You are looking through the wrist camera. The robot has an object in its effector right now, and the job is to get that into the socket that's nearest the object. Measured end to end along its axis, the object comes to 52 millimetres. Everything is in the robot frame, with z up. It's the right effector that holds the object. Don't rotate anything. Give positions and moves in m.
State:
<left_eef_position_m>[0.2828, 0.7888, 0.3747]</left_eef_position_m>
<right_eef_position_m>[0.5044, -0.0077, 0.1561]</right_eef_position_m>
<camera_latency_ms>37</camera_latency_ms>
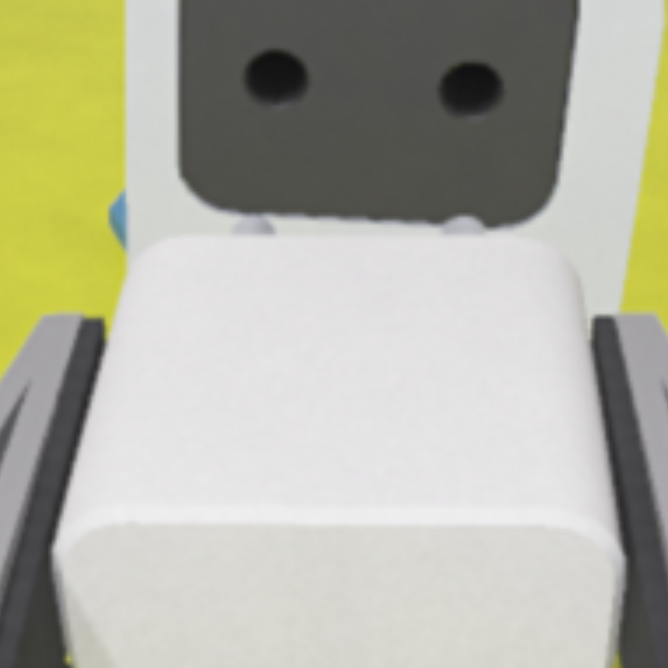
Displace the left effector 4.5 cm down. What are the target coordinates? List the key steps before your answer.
Now at [0.2828, 0.7888, 0.3747]
Move by [0.0000, 0.0000, -0.0450]
x: 0.2828 + 0.0000 = 0.2828
y: 0.7888 + 0.0000 = 0.7888
z: 0.3747 - 0.0450 = 0.3297
=> [0.2828, 0.7888, 0.3297]
